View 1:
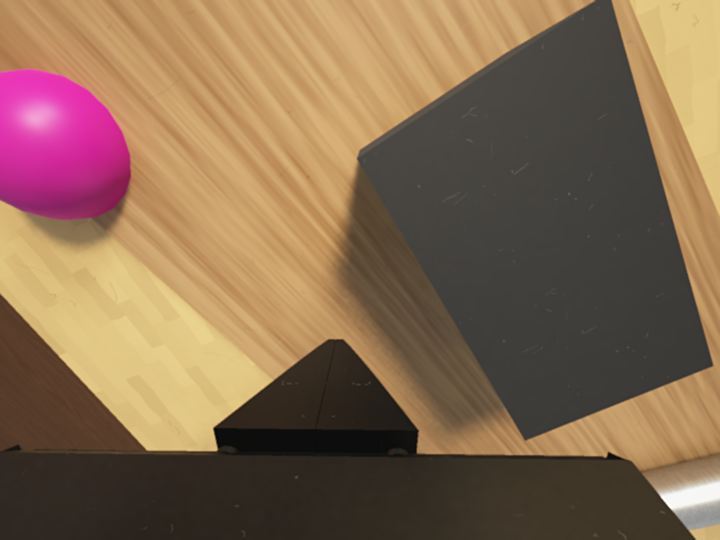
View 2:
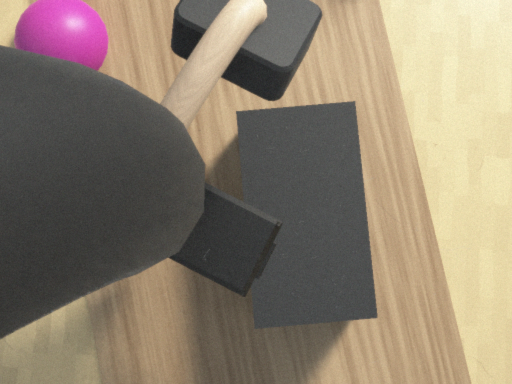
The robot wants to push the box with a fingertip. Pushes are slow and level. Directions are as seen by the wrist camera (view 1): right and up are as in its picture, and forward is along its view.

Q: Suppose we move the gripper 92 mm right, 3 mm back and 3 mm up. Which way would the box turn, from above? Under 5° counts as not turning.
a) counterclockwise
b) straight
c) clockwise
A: a
